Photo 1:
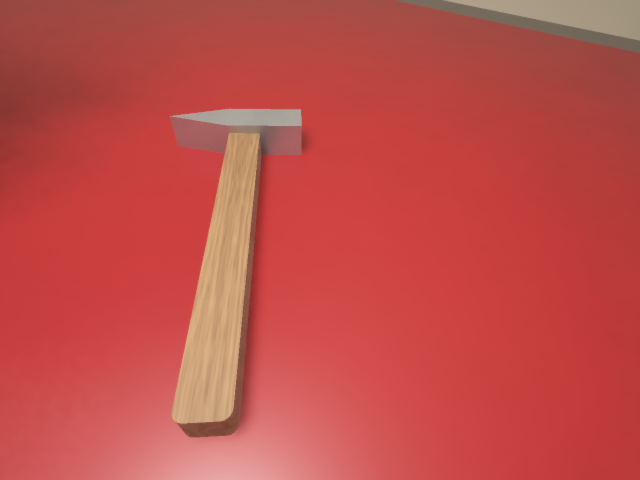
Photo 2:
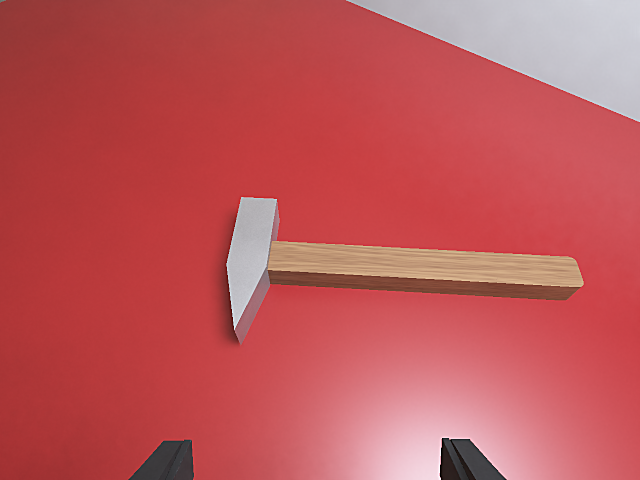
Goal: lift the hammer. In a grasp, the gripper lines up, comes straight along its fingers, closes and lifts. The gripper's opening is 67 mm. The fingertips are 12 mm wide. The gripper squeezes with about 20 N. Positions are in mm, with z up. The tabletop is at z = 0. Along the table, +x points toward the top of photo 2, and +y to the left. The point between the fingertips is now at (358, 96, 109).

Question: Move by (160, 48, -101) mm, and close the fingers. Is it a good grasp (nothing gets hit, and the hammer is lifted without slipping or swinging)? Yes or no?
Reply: Yes
